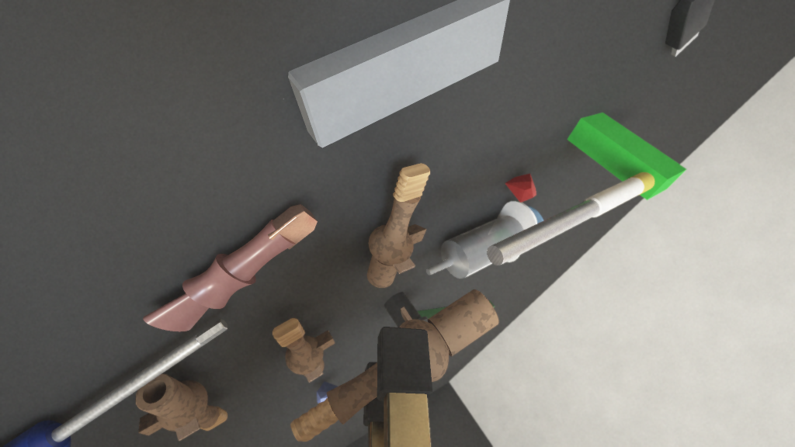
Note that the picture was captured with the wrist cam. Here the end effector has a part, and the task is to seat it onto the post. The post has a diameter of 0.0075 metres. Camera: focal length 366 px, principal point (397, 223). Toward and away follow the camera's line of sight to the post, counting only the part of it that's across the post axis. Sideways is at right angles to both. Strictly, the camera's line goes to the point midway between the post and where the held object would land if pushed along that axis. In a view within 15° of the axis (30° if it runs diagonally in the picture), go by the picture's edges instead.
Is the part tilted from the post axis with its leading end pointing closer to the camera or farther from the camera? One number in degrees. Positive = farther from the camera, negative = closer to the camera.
-19.8
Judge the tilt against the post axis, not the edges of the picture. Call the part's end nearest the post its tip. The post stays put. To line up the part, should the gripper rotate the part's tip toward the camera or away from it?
Rotate the tip 19.8° away from the camera.
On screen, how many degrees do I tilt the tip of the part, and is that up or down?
4.5°, down
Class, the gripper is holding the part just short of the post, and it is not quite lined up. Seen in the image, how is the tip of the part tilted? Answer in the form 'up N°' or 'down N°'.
up 4.5°
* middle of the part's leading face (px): (485, 306)
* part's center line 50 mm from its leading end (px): (352, 396)
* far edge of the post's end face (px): (488, 259)
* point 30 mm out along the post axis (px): (430, 287)
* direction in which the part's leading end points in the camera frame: [0.85, -0.49, 0.21]
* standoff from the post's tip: 14 mm
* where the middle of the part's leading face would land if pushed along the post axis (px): (513, 289)
